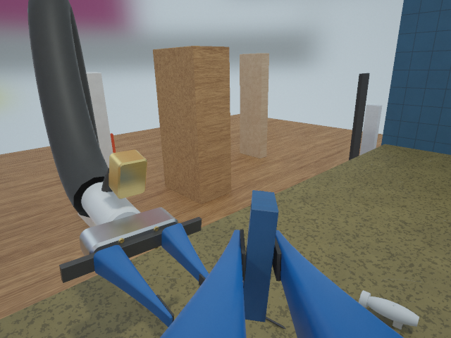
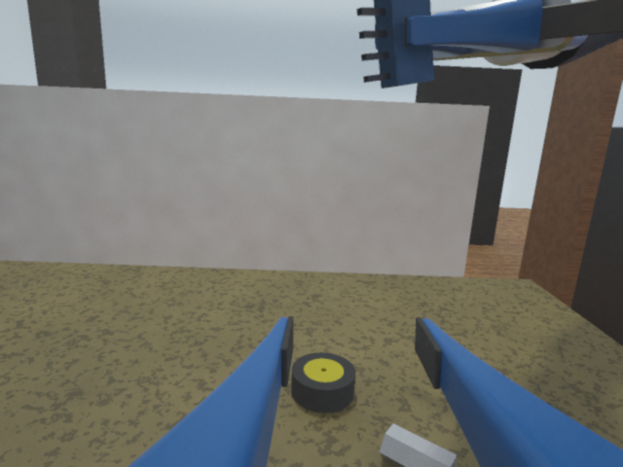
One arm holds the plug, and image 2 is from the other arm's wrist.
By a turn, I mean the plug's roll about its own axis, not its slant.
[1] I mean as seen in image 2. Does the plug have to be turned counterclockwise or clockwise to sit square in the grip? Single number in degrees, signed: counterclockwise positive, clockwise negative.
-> -5
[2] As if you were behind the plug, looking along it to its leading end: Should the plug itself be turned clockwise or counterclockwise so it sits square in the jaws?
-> Counterclockwise
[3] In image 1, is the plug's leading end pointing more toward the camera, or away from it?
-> Away
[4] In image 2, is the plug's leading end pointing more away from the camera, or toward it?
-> Toward
